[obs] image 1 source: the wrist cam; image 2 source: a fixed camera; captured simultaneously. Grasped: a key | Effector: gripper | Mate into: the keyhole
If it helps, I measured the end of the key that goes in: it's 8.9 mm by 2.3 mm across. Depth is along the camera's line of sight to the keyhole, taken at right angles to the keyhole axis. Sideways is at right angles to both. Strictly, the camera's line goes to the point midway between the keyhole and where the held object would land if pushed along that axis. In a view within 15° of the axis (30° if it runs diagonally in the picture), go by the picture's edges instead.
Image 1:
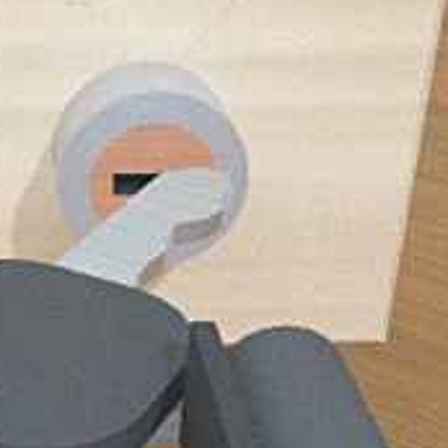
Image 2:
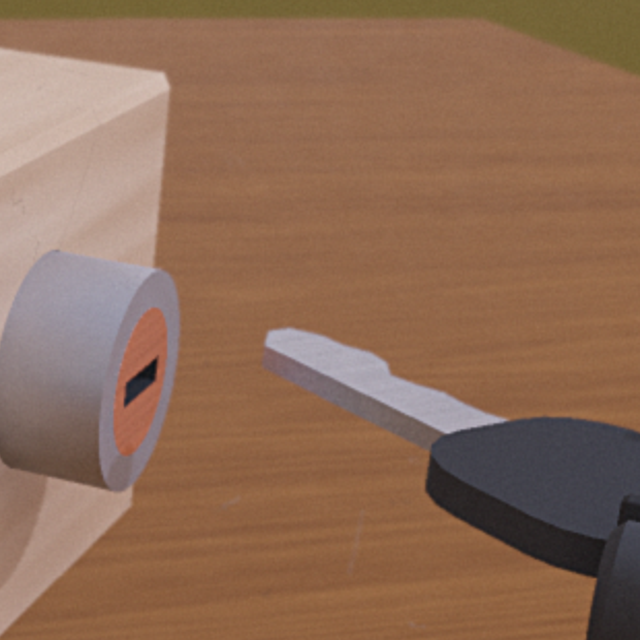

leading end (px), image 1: (213, 180)
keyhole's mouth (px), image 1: (153, 183)
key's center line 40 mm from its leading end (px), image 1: (18, 362)
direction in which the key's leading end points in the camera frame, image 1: [0.53, -0.43, 0.73]
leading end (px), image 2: (277, 340)
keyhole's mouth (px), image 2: (140, 381)
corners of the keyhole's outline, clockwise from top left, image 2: (125, 382), (158, 355), (155, 380), (122, 409)
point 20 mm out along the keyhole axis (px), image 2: (340, 423)
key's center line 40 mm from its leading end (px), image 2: (601, 496)
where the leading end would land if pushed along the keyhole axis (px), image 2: (161, 317)
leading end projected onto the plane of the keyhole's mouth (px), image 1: (194, 139)

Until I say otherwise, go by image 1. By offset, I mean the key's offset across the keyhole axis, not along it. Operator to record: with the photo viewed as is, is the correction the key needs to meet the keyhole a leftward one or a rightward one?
Leftward

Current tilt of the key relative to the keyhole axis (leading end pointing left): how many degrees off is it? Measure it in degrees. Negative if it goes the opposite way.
-29.7

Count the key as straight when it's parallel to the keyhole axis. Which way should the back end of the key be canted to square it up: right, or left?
It should be canted right.

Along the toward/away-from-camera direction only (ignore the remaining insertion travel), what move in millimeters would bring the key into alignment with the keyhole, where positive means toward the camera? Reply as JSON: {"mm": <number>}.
{"mm": -3}

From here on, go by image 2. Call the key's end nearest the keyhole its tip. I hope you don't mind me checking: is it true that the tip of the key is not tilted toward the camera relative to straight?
Yes

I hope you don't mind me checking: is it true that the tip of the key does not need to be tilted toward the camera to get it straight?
No
